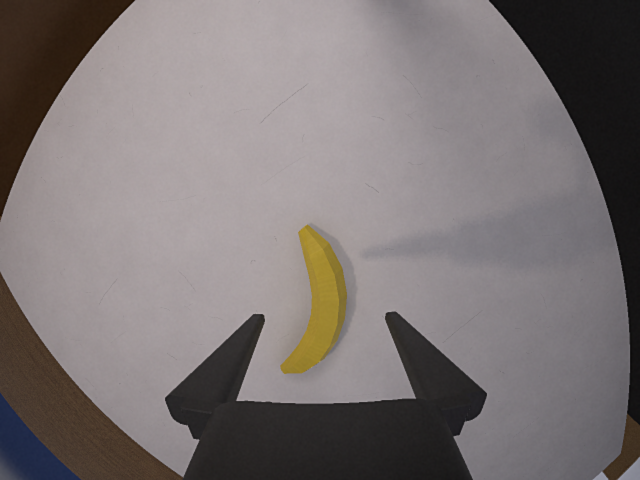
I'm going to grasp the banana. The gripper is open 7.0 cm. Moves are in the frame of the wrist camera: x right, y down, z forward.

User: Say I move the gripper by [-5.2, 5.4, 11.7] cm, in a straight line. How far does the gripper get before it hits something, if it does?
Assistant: About 11.4 cm

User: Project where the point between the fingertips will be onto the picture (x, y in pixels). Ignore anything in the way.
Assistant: [271, 337]

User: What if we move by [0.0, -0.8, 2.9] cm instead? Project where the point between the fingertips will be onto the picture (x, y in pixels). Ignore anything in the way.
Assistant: [324, 295]

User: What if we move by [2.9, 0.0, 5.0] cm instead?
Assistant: [363, 300]

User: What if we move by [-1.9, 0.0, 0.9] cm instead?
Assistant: [293, 314]

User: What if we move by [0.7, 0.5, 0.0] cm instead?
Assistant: [336, 326]
